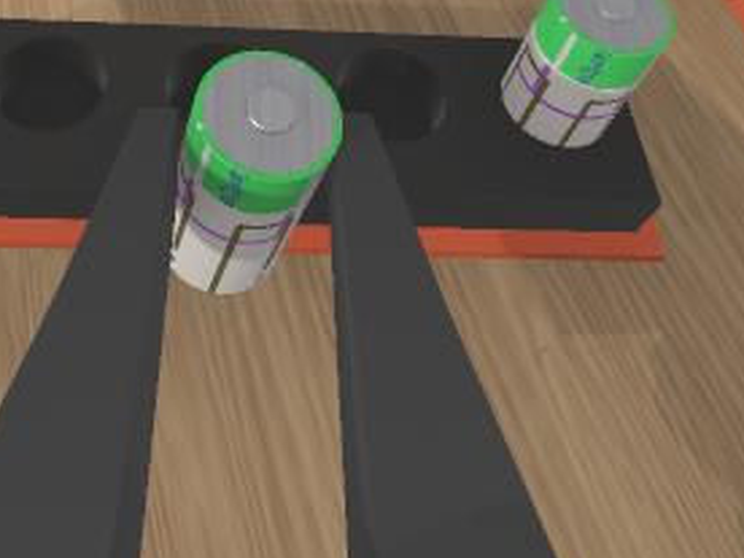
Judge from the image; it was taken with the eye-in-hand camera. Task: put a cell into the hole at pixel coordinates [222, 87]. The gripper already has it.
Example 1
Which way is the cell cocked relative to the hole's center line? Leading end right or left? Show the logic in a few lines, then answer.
Leading end at (219, 234)
50 mm back along its center line: (270, 111)
If it were straight, that would be at (240, 107)
The difference has a component of 29.6 px right
At about 5.84 px/mm, that's 29.6 / 5.84 = 5.1 mm
Its upper end leans asin(5.1 / 50) = 6° that way, so its leading end points left
Final answer: Left
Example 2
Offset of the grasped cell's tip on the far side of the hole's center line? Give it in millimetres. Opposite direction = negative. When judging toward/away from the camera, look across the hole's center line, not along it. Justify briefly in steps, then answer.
Leading end at (219, 234), hole at (222, 87)
Gap along the axis ≈ 1.3 mm
Pushed straight in, it lands at (219, 236)
Its miss has a component of 147.4 px to the near side
Scale that way ≈ 3.93 px/mm
Offset = 147.4 / 3.93 = 37.5 mm
Final answer: -37.5
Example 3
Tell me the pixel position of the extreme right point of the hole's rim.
(277, 95)
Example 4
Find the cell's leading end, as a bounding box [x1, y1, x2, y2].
[159, 178, 279, 294]
